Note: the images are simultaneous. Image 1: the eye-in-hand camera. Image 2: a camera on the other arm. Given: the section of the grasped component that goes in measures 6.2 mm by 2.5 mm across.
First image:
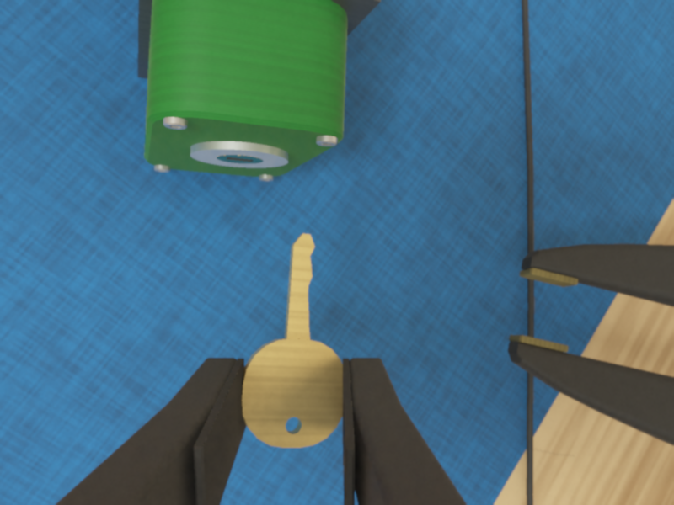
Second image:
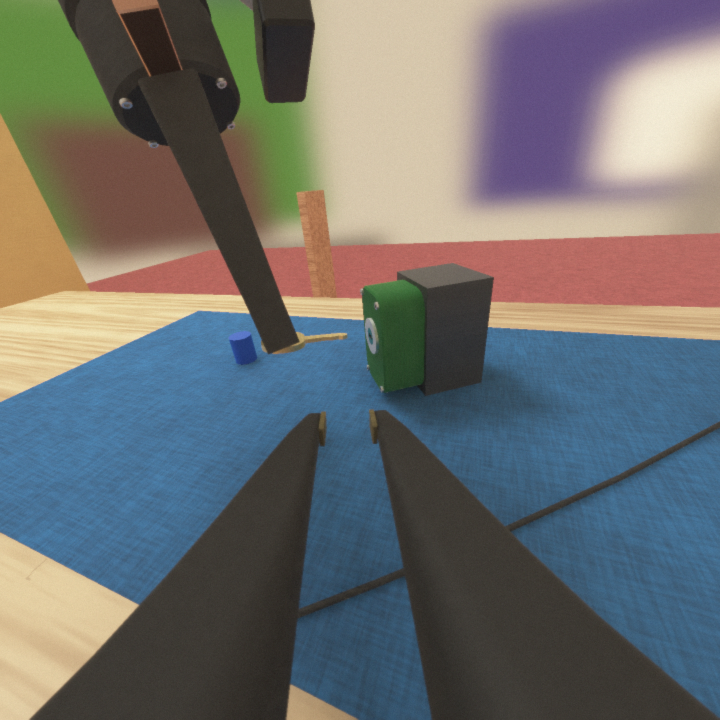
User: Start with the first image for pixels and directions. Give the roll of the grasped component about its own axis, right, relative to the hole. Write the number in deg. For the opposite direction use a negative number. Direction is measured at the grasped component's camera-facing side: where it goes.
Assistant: -2

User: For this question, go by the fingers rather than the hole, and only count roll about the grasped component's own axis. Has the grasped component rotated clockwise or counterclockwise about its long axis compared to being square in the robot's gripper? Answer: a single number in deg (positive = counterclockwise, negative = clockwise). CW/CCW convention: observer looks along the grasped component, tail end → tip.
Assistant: -18

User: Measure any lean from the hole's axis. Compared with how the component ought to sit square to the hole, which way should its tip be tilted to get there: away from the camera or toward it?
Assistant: Toward it

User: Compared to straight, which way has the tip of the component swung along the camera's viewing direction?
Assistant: Away from the camera

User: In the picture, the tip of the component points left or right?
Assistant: right

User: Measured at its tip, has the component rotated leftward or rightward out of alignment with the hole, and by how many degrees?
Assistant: Rightward, 2°

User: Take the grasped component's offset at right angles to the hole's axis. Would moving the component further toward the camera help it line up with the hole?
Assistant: No
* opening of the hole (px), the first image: (239, 159)
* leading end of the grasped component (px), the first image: (305, 234)
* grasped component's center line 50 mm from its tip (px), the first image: (290, 437)
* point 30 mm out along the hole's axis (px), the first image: (235, 273)
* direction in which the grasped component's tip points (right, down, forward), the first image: [0.06, -0.99, 0.11]
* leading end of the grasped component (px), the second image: (347, 335)
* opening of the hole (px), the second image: (370, 336)
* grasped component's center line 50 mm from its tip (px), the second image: (265, 343)
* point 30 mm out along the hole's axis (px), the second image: (328, 344)
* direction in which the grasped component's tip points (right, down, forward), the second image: [0.98, -0.11, 0.18]
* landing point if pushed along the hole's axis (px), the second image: (376, 330)
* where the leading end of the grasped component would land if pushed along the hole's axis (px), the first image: (308, 158)
